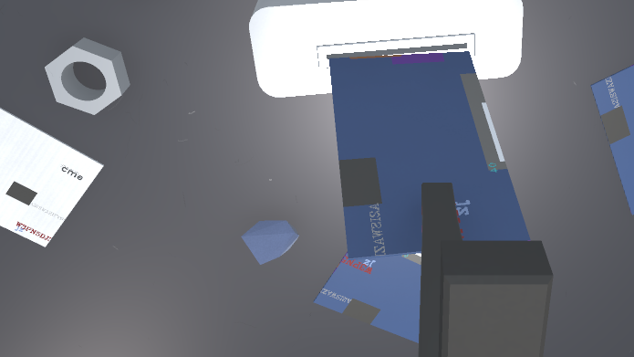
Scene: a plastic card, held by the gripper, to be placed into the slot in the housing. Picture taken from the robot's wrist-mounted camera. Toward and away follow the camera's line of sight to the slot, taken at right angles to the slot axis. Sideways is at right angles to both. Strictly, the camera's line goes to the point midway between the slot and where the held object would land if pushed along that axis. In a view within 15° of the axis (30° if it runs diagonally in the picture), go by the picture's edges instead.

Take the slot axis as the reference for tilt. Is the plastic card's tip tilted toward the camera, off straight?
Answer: Yes.

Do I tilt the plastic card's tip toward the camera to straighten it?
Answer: No.

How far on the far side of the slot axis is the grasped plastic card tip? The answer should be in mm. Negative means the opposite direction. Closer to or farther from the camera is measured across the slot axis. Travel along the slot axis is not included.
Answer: 0

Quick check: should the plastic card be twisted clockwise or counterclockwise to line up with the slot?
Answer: counterclockwise

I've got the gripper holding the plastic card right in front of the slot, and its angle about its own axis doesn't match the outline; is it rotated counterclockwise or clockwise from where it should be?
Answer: It's rotated 2° clockwise from where it should be.

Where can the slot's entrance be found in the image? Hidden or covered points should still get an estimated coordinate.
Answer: (397, 51)

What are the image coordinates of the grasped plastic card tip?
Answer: (400, 55)

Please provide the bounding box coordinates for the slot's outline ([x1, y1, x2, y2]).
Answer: [326, 42, 466, 60]

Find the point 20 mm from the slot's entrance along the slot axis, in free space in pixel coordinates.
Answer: (405, 66)

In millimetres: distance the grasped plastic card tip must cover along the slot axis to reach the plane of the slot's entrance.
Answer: 6 mm

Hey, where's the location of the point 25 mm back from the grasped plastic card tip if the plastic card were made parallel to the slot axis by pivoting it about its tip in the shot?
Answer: (410, 75)

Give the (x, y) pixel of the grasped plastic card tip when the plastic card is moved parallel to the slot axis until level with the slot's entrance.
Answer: (398, 50)
